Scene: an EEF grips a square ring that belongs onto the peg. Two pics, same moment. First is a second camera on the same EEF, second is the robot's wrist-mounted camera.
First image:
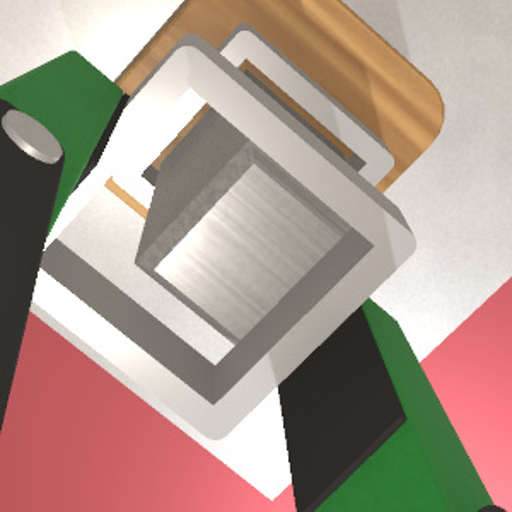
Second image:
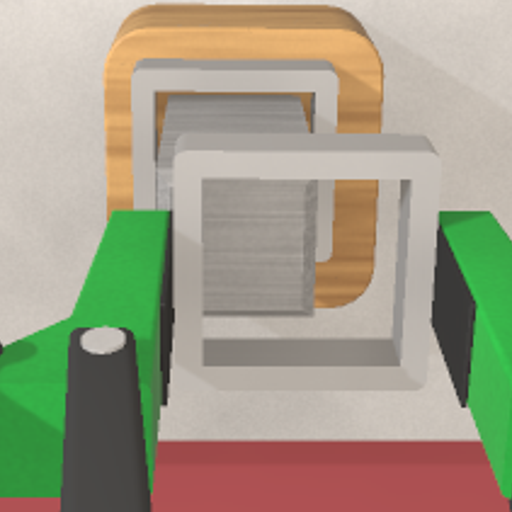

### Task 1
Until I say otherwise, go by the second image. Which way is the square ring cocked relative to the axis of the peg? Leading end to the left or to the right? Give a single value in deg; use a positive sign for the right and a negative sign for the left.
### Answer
0.0

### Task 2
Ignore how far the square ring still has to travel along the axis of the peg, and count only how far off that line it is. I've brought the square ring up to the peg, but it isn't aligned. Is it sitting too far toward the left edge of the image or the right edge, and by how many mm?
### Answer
The right edge, 9 mm

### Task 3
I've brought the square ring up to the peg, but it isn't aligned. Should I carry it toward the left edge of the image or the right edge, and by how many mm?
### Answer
The left edge, 9 mm

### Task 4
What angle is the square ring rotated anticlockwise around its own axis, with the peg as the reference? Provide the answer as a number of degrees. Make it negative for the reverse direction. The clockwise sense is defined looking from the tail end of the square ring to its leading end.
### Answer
0.0

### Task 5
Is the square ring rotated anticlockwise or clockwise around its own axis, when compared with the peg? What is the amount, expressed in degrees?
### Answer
0.0°

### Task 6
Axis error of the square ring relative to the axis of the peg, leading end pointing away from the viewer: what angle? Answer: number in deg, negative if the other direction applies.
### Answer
0.0

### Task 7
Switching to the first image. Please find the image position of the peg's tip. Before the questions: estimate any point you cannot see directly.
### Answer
(259, 264)

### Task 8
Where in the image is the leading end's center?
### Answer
(204, 224)

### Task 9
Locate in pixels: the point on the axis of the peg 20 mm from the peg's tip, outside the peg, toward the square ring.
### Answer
(266, 355)

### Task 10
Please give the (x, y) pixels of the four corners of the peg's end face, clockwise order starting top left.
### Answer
(253, 163), (367, 259), (265, 360), (153, 269)

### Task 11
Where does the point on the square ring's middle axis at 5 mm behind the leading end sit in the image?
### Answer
(203, 242)

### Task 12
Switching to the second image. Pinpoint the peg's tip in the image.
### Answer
(236, 249)

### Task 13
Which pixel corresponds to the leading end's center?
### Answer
(300, 251)

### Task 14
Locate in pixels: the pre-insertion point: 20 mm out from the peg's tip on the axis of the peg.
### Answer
(238, 312)

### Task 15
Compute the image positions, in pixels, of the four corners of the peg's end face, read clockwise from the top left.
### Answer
(169, 186), (305, 187), (301, 310), (170, 309)

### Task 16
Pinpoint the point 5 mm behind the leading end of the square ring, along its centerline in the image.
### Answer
(302, 265)

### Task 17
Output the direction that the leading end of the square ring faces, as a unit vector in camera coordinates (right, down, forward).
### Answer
[-0.01, -0.29, 0.96]

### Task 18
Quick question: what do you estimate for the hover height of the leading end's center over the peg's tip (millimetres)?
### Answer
1

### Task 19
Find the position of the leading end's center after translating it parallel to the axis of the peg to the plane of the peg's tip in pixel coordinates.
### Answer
(299, 248)

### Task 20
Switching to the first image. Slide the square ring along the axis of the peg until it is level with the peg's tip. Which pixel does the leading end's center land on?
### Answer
(205, 221)
